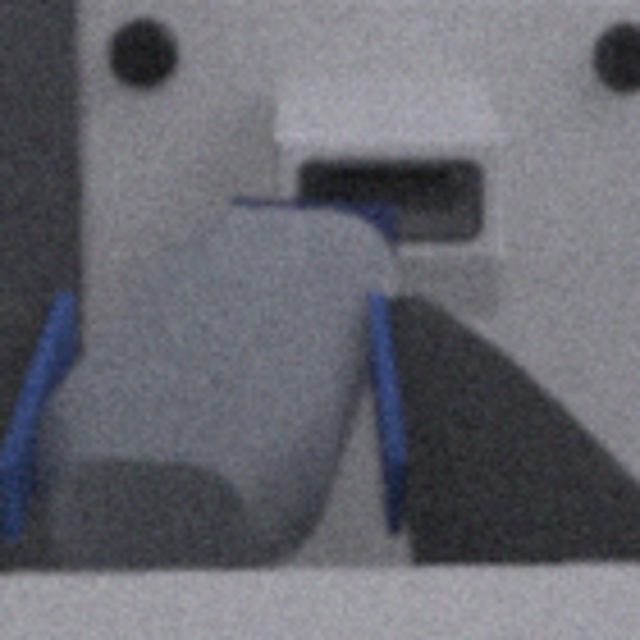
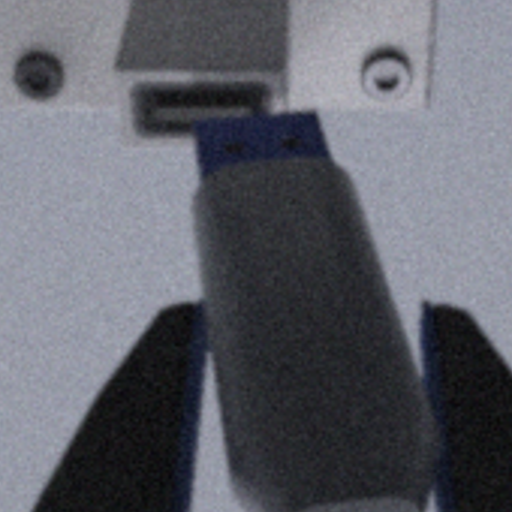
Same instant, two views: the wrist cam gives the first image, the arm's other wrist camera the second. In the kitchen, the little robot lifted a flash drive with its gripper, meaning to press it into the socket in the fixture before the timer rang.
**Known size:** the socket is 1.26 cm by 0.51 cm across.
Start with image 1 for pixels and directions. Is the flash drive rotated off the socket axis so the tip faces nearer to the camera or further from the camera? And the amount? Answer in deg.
further, 2.1°
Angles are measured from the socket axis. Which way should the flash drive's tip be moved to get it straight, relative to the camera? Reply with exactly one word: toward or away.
toward
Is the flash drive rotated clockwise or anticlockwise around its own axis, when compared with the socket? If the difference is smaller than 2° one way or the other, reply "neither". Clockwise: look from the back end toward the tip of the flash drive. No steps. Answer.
neither
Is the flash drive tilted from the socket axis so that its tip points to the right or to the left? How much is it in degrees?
right, 9.6°
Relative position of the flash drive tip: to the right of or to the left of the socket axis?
left
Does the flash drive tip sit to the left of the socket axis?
yes
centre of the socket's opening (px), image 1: [390, 201]
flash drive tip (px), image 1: [314, 230]
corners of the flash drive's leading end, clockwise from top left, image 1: [232, 195], [398, 204], [397, 264], [232, 255]
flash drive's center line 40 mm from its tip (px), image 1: [190, 449]
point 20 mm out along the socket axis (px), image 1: [405, 290]
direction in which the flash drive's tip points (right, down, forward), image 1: [0.08, -0.23, 0.97]
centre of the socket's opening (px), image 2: [201, 110]
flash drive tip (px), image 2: [255, 132]
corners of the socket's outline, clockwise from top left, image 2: [137, 88], [263, 88], [264, 132], [141, 132]
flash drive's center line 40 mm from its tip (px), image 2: [328, 434]
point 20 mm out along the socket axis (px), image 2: [184, 228]
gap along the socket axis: 5 mm
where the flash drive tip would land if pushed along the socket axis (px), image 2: [257, 105]
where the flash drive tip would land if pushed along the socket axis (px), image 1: [314, 209]
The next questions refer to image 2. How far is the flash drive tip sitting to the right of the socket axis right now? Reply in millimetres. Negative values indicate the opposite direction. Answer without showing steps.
6
